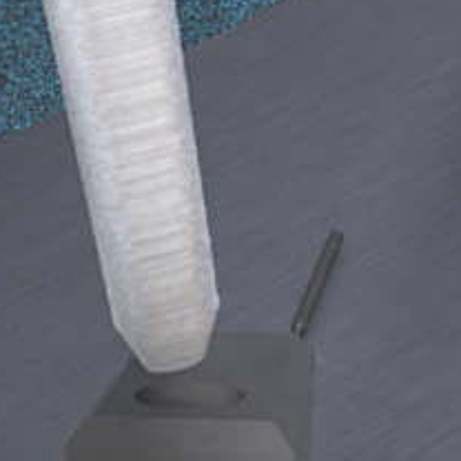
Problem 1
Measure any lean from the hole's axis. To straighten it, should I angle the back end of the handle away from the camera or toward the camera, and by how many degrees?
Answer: Away from the camera, 15 degrees
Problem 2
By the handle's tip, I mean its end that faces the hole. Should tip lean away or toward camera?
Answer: toward
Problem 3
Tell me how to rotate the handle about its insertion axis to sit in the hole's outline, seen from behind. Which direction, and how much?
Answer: Clockwise, 23 degrees
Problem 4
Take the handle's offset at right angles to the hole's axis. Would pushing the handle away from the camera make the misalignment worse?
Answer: No
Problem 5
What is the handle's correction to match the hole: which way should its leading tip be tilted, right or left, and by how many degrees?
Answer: Left, 7 degrees
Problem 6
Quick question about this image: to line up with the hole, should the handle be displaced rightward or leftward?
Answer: It should be displaced rightward.
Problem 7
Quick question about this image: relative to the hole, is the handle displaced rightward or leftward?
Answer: It's displaced leftward.
